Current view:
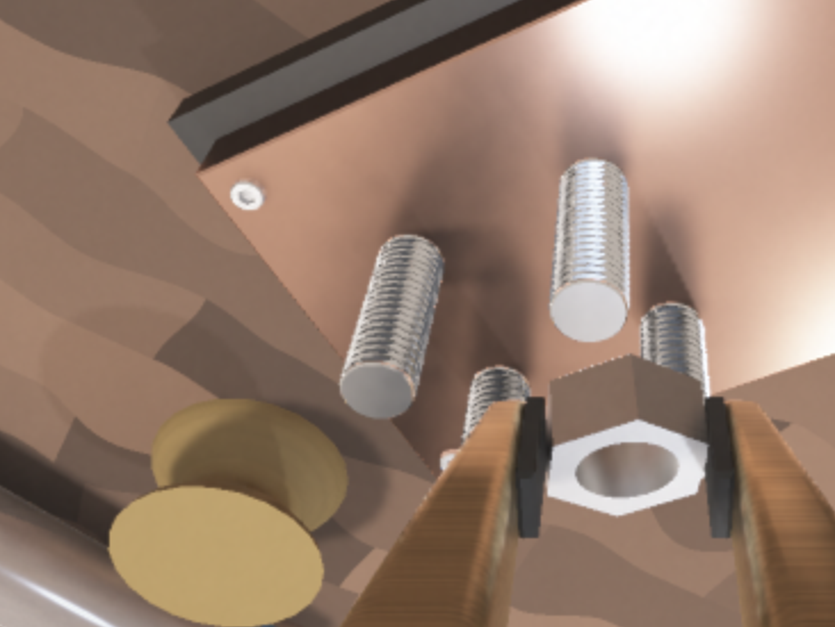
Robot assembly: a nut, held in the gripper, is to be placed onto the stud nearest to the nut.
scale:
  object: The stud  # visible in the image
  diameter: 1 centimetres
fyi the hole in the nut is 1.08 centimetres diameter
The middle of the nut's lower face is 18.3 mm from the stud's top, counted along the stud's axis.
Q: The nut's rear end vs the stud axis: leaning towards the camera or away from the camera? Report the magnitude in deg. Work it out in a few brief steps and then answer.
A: Leading end at (620, 403)
10 mm back along its center line: (628, 483)
If it were straight, that would be at (620, 469)
The difference has a component of 15.9 px away from the camera
At about 6.99 px/mm, that's 15.9 / 6.99 = 2.3 mm
Its rear end leans asin(2.3 / 10) = 13° that way, so its leading end points towards the camera
Final answer: Away, 13 degrees
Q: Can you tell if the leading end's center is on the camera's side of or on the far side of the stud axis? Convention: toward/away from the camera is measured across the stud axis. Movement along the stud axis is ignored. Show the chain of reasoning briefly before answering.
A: Leading end at (620, 403), stud at (589, 312)
Gap along the axis ≈ 18.3 mm
Pushed straight on, it lands at (620, 303)
Its miss has a component of 9.9 px towards the camera
Scale that way ≈ 6.58 px/mm
Offset = 9.9 / 6.58 = 1.5 mm
Final answer: Camera's side
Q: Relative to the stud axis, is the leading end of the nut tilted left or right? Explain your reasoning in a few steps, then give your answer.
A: Leading end at (620, 403)
10 mm back along its center line: (628, 483)
If it were straight, that would be at (620, 469)
The difference has a component of 8.7 px right
At about 9.8 px/mm, that's 8.7 / 9.8 = 0.9 mm
Its rear end leans asin(0.9 / 10) = 5° that way, so its leading end points left
Final answer: Left
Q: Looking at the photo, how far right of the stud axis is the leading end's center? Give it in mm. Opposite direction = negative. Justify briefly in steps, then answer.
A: Leading end at (620, 403), stud at (589, 312)
Gap along the axis ≈ 18.3 mm
Pushed straight on, it lands at (620, 303)
Its miss has a component of 31.6 px right
Scale that way ≈ 8.22 px/mm
Offset = 31.6 / 8.22 = 3.8 mm
Final answer: 3.8
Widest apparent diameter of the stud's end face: 78 px
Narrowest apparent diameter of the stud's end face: 62 px
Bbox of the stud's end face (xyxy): [549, 280, 628, 343]
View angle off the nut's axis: 55 degrees
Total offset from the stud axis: 4.1 mm
